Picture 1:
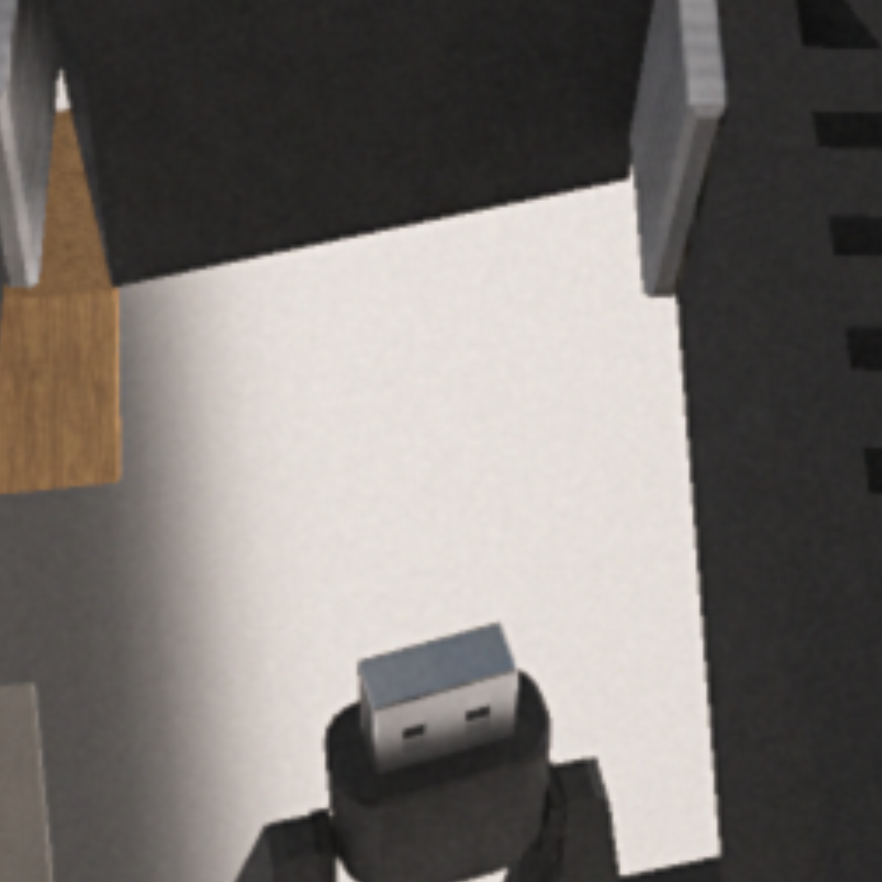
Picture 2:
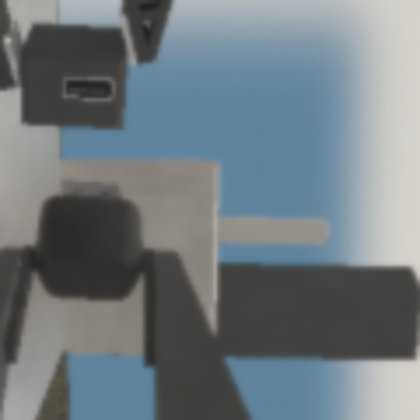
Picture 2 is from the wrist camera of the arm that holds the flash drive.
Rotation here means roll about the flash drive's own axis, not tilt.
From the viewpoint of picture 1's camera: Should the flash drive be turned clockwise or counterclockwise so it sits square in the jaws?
clockwise

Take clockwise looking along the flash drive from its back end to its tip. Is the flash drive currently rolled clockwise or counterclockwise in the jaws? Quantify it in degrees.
3.8° clockwise

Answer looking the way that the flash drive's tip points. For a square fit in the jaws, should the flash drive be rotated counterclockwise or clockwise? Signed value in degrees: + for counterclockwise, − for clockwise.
3.8
